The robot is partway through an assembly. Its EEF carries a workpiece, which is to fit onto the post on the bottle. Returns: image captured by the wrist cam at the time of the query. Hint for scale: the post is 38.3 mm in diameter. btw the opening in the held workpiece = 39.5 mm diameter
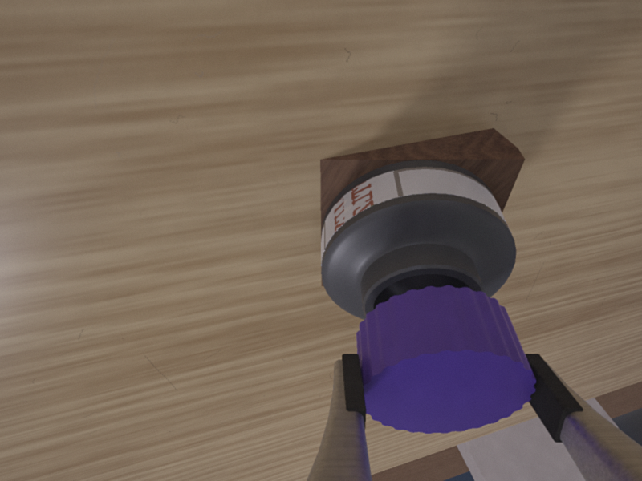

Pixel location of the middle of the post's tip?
(422, 305)
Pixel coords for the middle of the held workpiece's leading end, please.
(431, 335)
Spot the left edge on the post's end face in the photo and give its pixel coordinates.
(366, 314)
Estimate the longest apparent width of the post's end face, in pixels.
118 px
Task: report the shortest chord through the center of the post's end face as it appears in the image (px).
66 px
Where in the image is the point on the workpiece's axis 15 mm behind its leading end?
(441, 381)
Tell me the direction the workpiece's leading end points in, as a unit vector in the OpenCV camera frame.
[0.02, -0.66, 0.75]
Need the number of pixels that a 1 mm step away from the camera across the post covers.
1.8
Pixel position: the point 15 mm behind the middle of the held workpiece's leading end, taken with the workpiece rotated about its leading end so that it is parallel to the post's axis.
(441, 383)
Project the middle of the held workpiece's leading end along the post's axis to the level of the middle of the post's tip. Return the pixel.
(425, 307)
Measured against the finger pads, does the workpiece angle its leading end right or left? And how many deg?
Right, 1.0°
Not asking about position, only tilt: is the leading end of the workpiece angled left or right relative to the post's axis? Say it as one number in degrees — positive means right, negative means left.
-0.6
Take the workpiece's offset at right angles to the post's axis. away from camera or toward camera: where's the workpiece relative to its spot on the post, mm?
away from camera, 1.2 mm
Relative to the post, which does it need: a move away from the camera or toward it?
toward
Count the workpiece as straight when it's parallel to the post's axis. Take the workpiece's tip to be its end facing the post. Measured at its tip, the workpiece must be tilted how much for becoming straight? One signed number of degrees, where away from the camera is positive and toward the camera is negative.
-3.5°
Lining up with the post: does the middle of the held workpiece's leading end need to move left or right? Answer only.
Left
